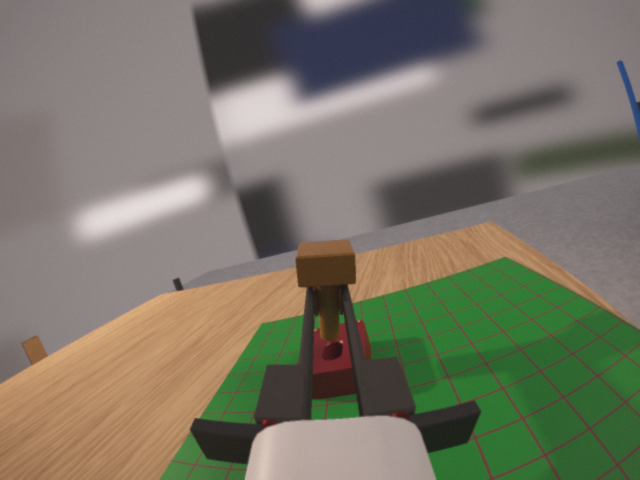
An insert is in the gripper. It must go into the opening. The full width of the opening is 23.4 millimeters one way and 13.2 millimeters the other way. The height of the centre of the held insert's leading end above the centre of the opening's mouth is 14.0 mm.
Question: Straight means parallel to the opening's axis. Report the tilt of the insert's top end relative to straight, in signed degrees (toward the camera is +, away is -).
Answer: +7°
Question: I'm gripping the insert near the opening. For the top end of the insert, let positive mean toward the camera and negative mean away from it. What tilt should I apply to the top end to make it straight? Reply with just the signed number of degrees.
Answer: -7
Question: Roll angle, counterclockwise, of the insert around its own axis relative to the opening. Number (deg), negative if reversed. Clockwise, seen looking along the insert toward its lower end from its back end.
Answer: +7
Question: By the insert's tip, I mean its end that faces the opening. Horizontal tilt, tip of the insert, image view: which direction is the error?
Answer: Left
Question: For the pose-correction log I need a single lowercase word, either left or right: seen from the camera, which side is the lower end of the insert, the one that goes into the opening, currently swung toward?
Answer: left
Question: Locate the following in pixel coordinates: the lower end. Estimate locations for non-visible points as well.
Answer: (330, 332)
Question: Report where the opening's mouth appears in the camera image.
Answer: (333, 350)
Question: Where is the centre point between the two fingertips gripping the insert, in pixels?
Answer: (327, 291)
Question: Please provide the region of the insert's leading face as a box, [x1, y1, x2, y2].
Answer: [322, 324, 338, 341]
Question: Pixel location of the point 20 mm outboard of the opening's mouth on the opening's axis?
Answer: (324, 325)
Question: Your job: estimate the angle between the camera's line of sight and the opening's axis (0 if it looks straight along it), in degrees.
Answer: 60°
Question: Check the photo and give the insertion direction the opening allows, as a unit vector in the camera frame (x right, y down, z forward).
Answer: [0.29, 0.95, 0.14]
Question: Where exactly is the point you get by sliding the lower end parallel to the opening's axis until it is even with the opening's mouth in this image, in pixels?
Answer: (335, 349)
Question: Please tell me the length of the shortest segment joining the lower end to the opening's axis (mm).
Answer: 2.0 mm
